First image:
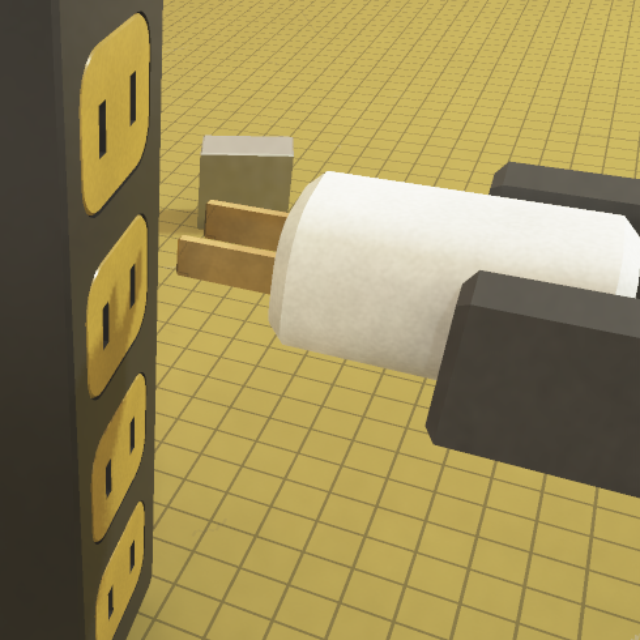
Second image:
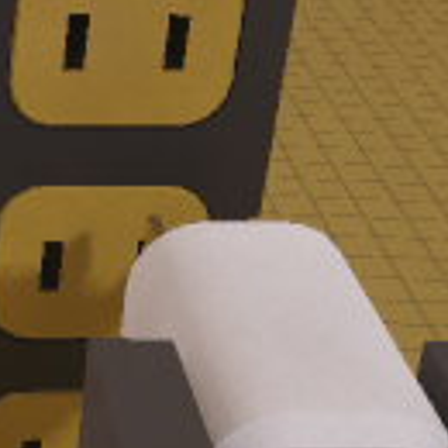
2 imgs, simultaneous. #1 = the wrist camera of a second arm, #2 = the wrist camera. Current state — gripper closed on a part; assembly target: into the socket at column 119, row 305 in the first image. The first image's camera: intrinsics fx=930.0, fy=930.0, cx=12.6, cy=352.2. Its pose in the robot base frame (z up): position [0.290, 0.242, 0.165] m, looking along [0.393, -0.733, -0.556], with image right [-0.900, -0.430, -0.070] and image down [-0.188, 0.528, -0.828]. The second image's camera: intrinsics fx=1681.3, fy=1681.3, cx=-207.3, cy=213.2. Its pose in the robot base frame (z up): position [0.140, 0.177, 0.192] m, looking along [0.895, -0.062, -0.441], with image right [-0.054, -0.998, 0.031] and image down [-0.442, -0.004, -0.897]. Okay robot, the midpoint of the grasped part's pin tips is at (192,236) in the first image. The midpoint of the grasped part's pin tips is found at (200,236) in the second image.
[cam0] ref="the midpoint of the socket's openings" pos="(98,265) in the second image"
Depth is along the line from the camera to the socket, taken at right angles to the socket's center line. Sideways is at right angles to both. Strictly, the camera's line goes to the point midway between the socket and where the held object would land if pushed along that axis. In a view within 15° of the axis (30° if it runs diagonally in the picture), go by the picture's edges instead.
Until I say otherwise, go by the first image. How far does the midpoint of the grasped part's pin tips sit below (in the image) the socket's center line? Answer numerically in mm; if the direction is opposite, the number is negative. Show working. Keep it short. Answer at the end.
Tip at (192,236), socket at (119,305)
Gap along the axis ≈ 8.6 mm
Pushed straight in, it lands at (140,229)
Its miss has a component of 78.5 px toward the top of the picture
Scale that way ≈ 6.28 px/mm
Offset = 78.5 / 6.28 = 12.5 mm
So: -12.5

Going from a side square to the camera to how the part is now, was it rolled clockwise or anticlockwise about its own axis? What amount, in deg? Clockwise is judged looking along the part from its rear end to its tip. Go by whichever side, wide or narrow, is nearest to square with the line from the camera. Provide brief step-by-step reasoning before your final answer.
Across its tip, its midline runs from (191,253) to (193,218)
Square to the camera, that would run from (187,255) to (196,216)
So it's rolled about 30° anticlockwise
So: anticlockwise, 30°

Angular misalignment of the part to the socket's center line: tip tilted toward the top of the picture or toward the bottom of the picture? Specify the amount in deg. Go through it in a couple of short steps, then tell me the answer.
Tip at (192,236)
30 mm back along its center line: (390,274)
If it were straight, that would be at (393,263)
The difference has a component of 11.5 px toward the bottom of the picture
At about 6.97 px/mm, that's 11.5 / 6.97 = 1.6 mm
Its rear end leans asin(1.6 / 30) = 3° that way, so its tip points toward the top of the picture
So: up, 3°

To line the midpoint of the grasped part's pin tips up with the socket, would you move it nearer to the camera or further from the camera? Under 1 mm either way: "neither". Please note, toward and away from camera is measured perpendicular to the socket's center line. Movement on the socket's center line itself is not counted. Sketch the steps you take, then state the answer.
The first image: tip at (192,236), socket at (119,305)
The second image: tip at (200,236), socket at (98,265)
Let g be the gap along the axis, d the offset away from the first image's camera, and s the offset downward in the first image
s ≈ -12.5 mm
In the first image it looks 9.3 mm out along the axis: 0.96 g + 0.29 d + 0.01 s = 9.3
In the second image it looks 2.2 mm out along the axis: 0.52 g + 0.73 d + 0.44 s = 2.2
Solving: g = 8.4 mm, d = 4.5 mm
So: nearer

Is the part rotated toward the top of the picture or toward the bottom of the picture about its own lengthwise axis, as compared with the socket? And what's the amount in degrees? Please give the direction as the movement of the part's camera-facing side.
down, 1°

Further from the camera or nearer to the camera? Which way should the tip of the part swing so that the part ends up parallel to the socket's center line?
nearer

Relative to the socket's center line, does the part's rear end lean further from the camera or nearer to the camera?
nearer
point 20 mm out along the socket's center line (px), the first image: (246,326)
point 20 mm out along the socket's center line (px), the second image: (136,342)
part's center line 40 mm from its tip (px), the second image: (281,417)
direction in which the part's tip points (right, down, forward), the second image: [0.00, -0.46, 0.89]
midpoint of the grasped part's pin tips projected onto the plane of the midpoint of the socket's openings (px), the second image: (181,207)

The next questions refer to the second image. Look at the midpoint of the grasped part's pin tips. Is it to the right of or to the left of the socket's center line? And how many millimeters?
right, 13.1 mm

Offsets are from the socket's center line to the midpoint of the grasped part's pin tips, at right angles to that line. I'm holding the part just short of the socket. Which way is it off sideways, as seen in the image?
Right.

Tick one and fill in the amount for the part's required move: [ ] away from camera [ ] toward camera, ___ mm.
Away from camera, 1.9 mm

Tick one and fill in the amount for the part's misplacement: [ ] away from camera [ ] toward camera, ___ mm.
Toward camera, 1.9 mm
